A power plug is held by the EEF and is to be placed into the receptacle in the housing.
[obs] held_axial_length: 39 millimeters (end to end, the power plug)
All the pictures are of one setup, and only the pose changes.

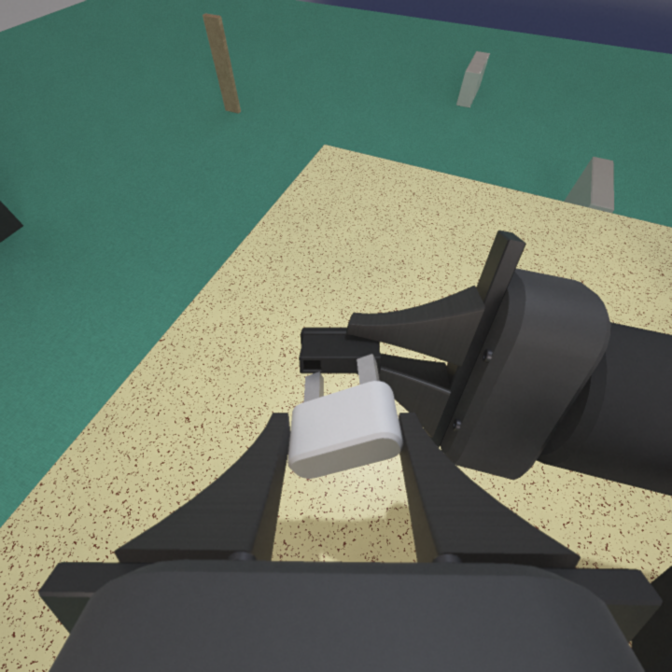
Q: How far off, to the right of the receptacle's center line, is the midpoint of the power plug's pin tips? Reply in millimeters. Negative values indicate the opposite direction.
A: +0.1
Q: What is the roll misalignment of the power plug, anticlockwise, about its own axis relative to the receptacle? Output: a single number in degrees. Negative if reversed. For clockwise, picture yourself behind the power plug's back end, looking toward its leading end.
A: +23
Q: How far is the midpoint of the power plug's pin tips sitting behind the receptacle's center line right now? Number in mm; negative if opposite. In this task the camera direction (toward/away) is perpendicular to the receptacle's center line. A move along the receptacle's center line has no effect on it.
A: +0.1
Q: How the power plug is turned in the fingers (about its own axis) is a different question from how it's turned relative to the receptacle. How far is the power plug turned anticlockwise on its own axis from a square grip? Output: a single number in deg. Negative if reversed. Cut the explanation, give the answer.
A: +23
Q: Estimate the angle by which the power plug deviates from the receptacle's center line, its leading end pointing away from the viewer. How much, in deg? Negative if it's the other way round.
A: -11

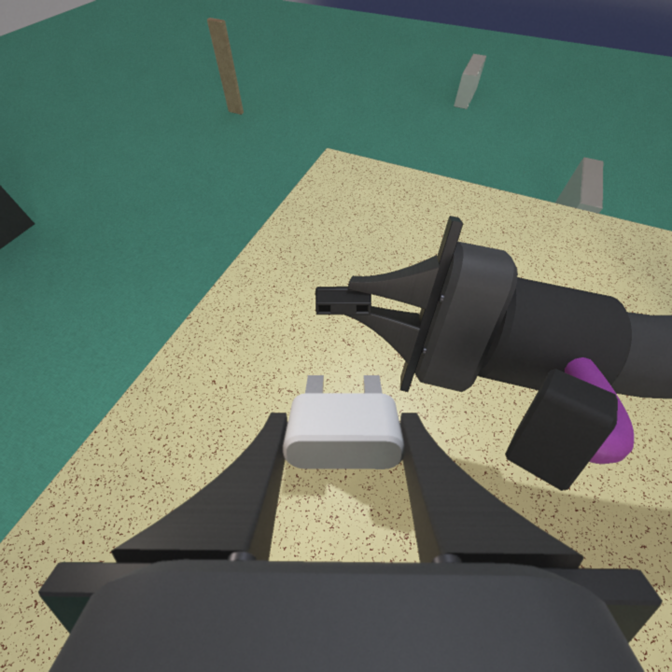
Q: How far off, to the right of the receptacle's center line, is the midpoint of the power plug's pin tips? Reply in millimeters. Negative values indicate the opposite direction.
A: 0.0
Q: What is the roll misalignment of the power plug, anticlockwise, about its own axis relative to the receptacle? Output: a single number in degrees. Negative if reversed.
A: 0
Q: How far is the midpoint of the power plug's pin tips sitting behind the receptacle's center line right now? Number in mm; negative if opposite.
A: 0.0
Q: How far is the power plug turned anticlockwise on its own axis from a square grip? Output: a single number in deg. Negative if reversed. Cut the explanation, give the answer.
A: 0
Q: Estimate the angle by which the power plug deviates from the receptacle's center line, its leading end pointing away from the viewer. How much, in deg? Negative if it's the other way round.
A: 0

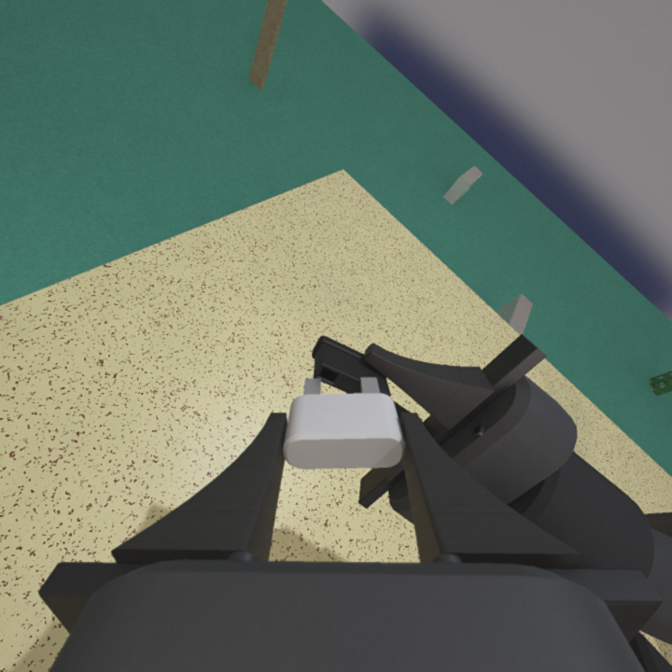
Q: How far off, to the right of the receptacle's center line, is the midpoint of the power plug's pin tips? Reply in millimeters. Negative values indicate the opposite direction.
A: -4.6
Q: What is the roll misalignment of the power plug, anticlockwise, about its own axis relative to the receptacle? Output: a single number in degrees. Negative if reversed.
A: +29
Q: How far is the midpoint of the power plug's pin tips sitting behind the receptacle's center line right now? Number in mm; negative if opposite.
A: -3.0
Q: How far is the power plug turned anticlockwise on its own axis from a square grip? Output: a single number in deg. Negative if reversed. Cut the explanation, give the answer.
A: 0
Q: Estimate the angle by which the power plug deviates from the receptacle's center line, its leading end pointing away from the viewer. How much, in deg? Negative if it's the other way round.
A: -1

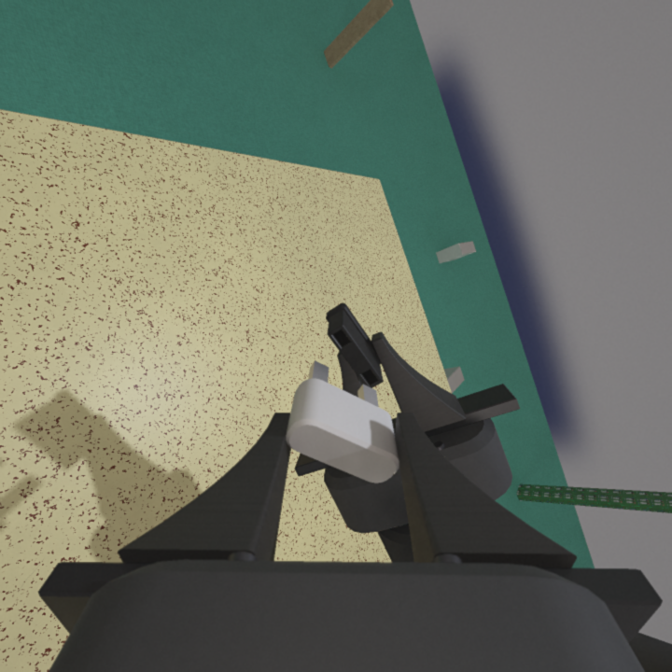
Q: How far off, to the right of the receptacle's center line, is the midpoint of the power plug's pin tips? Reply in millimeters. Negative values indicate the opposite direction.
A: -5.2
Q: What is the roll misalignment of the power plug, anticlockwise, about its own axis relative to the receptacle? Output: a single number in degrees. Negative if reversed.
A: +26
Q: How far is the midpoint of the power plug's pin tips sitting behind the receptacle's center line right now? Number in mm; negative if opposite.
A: +3.8
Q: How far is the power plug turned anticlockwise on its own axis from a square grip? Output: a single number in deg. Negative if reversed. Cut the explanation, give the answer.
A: -31
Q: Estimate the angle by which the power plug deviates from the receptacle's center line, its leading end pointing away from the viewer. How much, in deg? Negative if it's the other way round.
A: -4

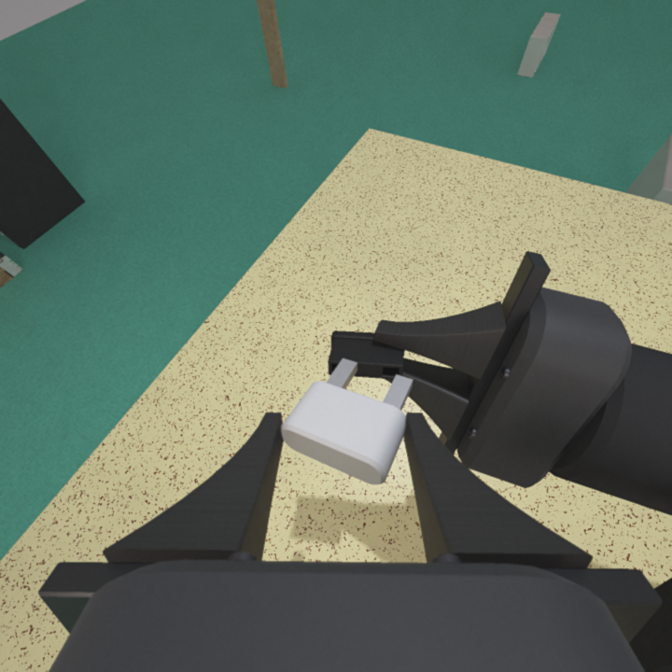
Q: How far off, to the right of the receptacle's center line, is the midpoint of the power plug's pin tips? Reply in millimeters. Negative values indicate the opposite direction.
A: +4.8
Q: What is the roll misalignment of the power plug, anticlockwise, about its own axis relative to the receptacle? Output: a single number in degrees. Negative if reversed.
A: 0
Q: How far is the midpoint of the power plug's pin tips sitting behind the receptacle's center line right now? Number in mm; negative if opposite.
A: -9.7
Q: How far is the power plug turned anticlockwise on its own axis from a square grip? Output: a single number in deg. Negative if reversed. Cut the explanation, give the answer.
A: +3
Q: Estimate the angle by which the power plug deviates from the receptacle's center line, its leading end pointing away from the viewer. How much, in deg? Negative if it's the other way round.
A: -10

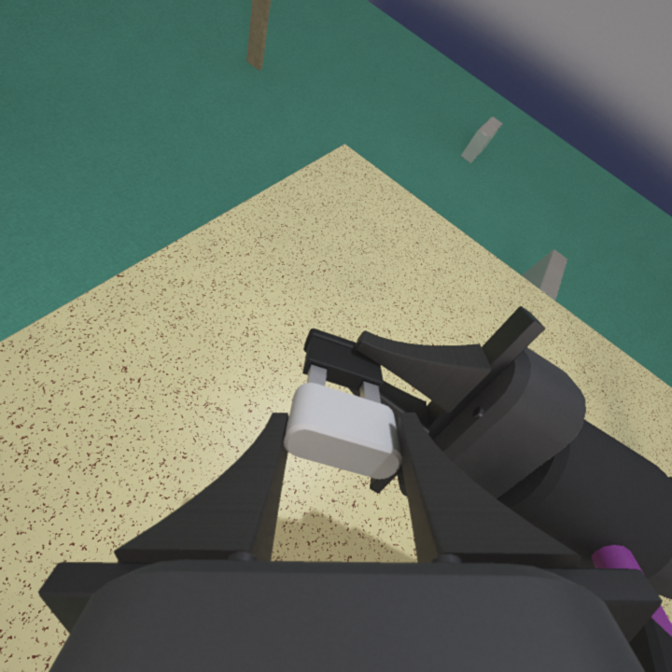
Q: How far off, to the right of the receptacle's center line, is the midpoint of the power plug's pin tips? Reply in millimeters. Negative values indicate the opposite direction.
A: 0.0
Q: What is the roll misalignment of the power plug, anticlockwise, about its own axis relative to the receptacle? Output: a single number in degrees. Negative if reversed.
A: 0
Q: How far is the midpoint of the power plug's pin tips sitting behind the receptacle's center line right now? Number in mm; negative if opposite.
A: -0.1
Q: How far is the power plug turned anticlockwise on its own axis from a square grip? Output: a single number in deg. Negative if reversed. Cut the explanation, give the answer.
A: -21
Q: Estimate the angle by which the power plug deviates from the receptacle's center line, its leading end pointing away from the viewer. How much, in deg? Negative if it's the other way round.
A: 0

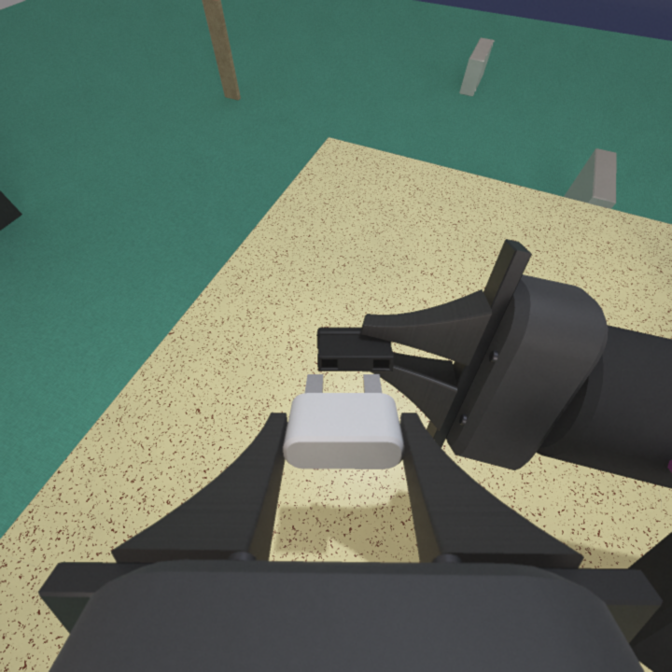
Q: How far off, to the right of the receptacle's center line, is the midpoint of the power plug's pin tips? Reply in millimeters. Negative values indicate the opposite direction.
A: -5.1
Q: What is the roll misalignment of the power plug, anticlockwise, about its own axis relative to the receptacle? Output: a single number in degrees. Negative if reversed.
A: 0
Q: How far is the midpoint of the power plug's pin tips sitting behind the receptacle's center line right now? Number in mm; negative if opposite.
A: -0.6
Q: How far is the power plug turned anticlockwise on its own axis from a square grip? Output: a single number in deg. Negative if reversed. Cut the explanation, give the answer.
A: 0
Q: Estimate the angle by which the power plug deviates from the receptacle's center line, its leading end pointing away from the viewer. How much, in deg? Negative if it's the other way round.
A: 0

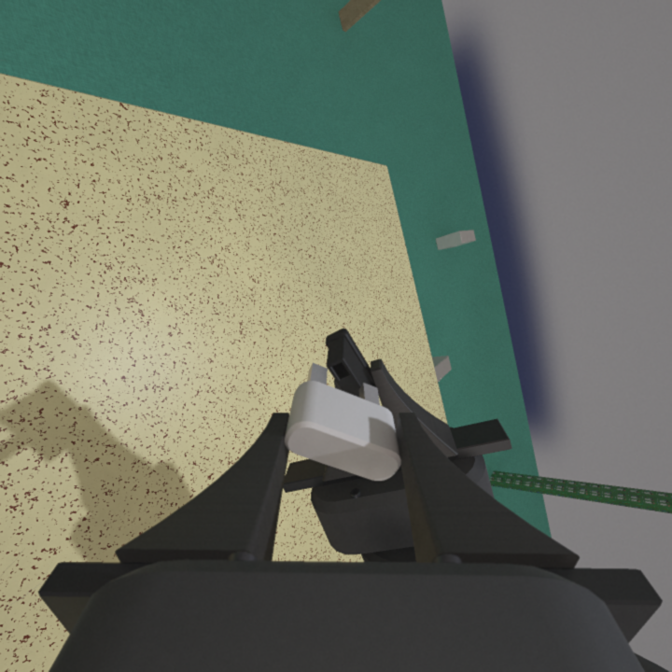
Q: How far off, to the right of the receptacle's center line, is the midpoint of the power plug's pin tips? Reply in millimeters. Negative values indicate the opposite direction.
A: -4.1
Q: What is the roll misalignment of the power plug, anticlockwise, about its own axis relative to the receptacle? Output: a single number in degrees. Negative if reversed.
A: +36
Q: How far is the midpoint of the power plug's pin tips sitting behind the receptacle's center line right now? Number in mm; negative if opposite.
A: -6.8
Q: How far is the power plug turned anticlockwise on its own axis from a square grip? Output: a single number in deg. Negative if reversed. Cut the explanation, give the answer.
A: -25
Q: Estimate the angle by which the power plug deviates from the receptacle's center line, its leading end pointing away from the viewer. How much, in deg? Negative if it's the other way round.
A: 0
